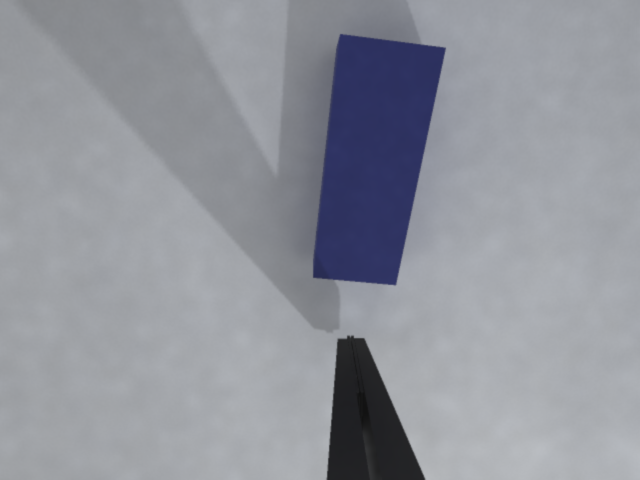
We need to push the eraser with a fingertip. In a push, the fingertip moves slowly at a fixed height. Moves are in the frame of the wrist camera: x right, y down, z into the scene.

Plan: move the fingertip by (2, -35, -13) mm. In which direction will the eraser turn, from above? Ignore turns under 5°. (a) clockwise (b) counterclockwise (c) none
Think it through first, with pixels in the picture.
The push goes from (349, 353) to (361, 244).
In the picture, it goes mostly up.
The center of mass is at (367, 172).
The push's line passes through the center of mass.
Pushing up, through the center of mass, slides it with almost no turn.
Answer: c

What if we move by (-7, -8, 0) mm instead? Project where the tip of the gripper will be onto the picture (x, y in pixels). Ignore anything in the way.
(328, 327)
